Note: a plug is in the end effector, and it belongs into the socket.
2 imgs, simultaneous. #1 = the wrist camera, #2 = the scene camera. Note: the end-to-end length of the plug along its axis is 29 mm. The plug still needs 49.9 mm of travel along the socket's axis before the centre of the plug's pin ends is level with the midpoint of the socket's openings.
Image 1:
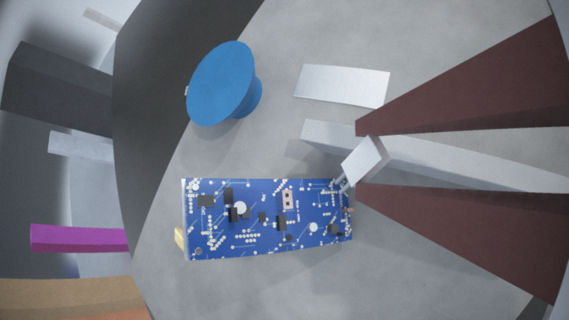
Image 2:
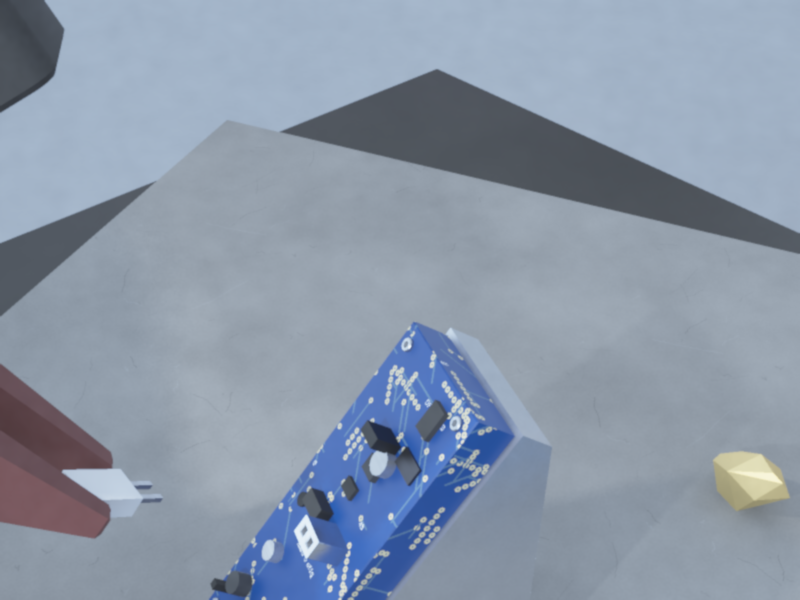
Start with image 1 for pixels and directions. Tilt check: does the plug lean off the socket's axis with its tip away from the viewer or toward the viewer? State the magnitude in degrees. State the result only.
4.7 degrees toward

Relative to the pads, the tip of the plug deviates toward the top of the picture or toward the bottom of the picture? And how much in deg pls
36.1 degrees down

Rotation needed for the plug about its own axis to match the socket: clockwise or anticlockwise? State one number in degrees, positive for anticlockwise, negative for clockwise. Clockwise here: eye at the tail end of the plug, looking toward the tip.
-1.8

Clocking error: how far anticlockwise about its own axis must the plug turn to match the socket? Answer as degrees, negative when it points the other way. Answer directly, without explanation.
-1.8

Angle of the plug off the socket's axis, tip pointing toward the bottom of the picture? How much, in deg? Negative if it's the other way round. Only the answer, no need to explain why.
21.2

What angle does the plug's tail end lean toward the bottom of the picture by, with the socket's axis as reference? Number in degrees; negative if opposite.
-21.2

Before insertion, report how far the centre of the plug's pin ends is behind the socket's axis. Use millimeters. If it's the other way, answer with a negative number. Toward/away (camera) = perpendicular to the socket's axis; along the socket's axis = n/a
-0.2

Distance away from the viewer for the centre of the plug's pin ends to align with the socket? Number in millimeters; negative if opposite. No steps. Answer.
0.2

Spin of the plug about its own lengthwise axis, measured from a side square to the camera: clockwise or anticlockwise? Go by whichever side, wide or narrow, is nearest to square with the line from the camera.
clockwise
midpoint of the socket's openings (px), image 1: (287, 199)
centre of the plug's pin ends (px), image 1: (338, 187)
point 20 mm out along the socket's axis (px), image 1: (304, 195)
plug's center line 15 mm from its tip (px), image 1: (358, 168)
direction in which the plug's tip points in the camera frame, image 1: [-0.39, 0.59, 0.71]
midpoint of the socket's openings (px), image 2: (306, 536)
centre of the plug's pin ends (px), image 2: (155, 491)
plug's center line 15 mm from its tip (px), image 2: (112, 493)
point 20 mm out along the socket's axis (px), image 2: (248, 520)
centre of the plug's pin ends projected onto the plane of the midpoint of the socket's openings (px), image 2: (305, 534)
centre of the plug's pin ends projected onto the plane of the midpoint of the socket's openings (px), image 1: (287, 200)
